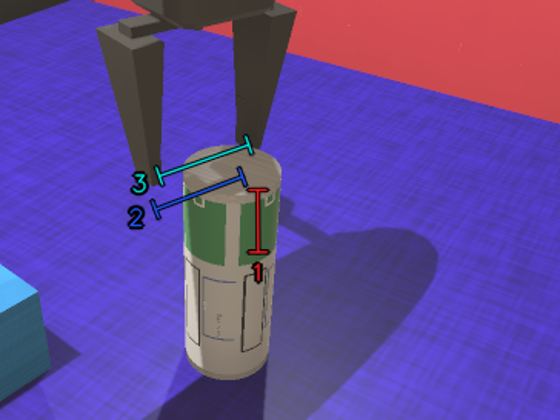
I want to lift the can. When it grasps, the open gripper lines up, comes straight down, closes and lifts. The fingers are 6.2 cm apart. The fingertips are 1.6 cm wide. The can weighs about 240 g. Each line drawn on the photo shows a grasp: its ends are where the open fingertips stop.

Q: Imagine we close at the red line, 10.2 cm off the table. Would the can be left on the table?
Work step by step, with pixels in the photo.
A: Open fingertips: (258, 252) and (257, 189)
Way in: clear.
The fingers overlap it by 3.2 cm from their tips.
Width at the pads: 5.0 cm
Once gripped, the pads press on it about 15° from head-on.
Weight: about 240 g
Center of mass: (229, 267), 1.6 cm horizontally from the middle of where it's gripped
The pads can hold that.
Answer: No
